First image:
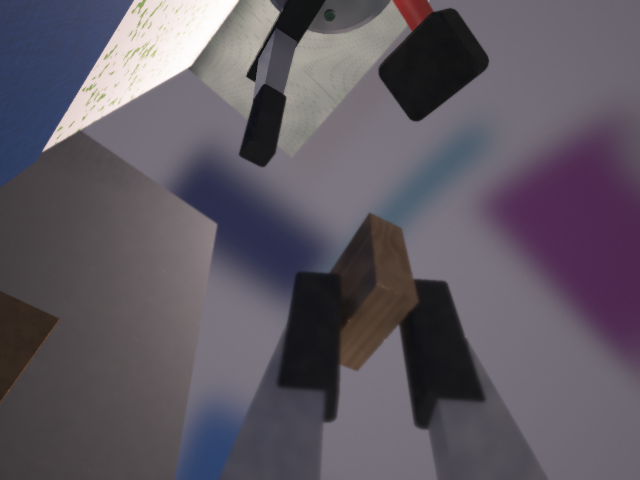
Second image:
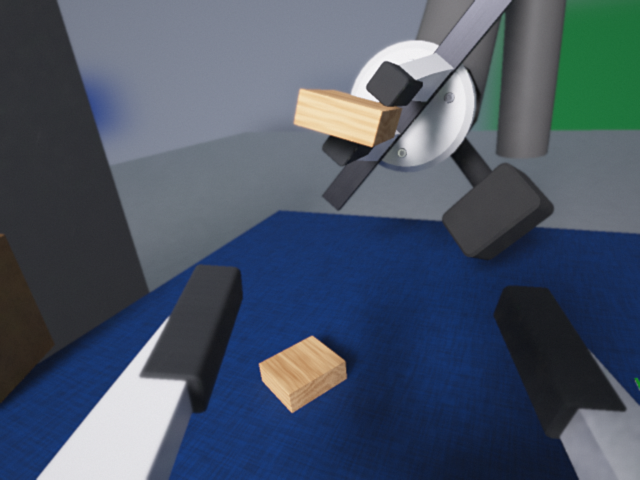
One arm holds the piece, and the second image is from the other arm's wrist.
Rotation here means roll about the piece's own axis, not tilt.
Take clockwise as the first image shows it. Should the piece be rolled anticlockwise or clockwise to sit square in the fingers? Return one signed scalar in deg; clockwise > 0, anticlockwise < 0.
-24

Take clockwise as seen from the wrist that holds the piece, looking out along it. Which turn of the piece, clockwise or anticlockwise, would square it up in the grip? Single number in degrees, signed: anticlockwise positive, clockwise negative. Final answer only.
+24
